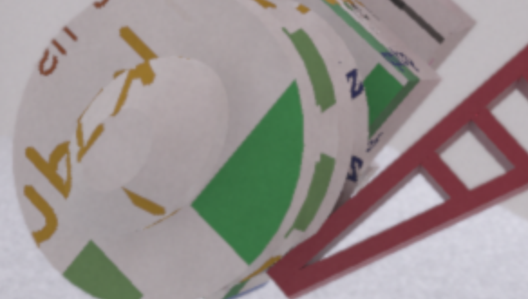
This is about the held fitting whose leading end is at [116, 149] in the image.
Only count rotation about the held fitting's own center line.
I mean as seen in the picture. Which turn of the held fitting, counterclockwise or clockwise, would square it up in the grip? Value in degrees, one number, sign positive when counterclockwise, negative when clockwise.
-5
